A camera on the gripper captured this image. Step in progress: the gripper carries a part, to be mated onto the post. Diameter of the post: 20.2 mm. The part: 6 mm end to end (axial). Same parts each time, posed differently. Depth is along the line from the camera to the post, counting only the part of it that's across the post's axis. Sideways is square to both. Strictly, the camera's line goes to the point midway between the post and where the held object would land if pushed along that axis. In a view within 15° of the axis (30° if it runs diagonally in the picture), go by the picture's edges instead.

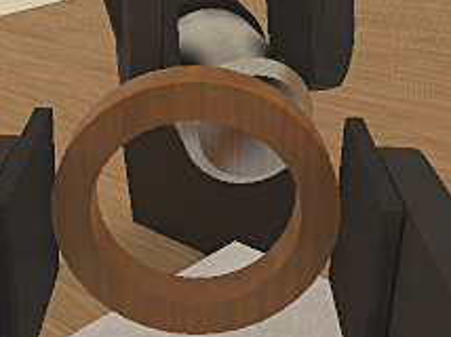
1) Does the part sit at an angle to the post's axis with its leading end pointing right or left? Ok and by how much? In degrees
right, 11.0 degrees
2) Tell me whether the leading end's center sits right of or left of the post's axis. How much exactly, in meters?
left, 0.0110 m

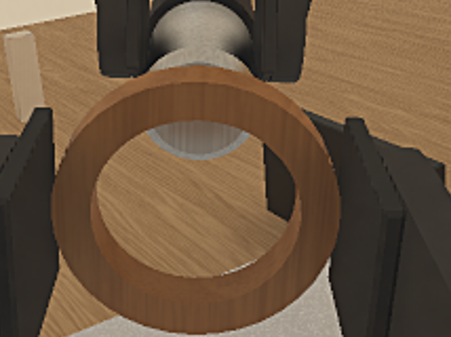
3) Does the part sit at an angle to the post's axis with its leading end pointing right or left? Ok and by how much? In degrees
0.0 degrees
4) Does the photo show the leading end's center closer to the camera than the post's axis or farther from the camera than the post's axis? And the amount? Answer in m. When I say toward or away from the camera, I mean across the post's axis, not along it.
0.0000 m
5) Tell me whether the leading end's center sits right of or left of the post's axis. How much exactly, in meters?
0.0000 m

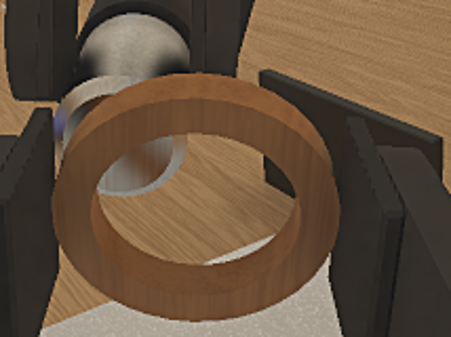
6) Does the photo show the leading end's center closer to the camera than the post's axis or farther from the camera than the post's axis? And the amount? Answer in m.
closer, 0.0024 m
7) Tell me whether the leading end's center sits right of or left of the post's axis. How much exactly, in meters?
right, 0.0115 m
